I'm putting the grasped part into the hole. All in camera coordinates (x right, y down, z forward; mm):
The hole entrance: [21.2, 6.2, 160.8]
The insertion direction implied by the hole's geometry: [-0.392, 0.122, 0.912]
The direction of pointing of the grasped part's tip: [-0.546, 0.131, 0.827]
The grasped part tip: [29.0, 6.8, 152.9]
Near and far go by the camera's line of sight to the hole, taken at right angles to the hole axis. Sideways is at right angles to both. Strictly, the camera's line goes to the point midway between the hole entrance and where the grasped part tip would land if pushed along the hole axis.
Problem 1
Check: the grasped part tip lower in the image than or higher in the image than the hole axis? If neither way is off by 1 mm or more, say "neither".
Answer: Lower
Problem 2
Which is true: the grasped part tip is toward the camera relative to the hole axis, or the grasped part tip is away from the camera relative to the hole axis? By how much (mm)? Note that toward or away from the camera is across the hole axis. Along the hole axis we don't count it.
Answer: Away, 3.9 mm
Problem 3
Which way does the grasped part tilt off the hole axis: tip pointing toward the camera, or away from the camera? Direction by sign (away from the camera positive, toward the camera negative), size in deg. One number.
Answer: -10
